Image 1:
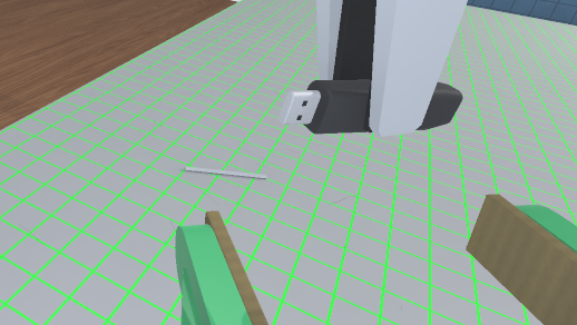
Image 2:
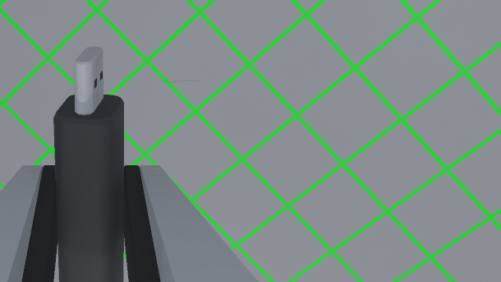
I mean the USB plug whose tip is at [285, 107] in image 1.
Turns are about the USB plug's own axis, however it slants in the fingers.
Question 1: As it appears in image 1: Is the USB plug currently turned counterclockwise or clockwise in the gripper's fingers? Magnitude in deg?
Clockwise, 12.6°
